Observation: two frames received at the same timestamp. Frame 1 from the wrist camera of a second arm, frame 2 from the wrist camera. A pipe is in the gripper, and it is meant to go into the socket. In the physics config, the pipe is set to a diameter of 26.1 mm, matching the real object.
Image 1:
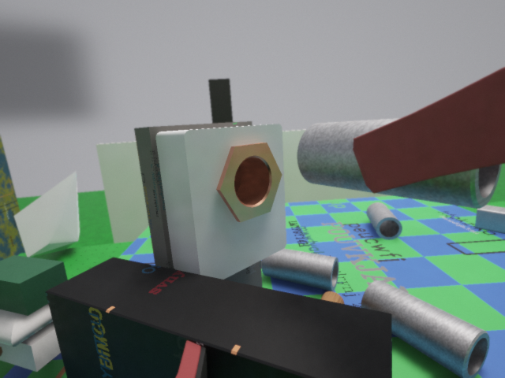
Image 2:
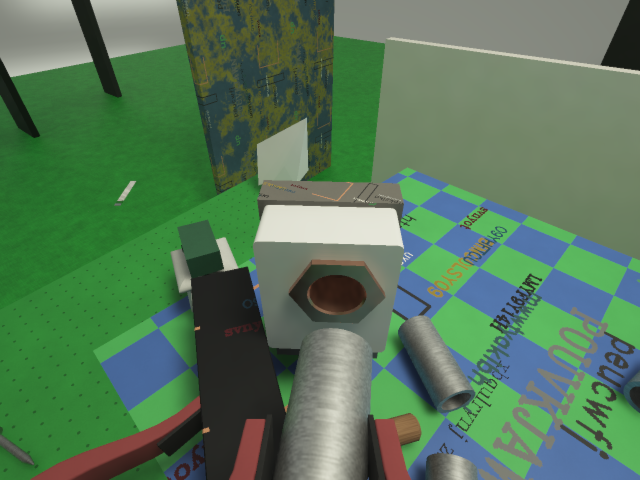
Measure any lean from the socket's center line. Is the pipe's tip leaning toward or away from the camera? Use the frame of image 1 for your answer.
It's leaning away from the camera.
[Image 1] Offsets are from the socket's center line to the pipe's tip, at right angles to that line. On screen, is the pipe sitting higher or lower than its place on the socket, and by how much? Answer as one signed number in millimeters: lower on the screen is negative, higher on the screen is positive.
+16.0 mm
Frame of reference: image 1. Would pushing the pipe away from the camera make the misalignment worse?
No
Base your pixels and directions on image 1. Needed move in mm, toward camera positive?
-3.4 mm
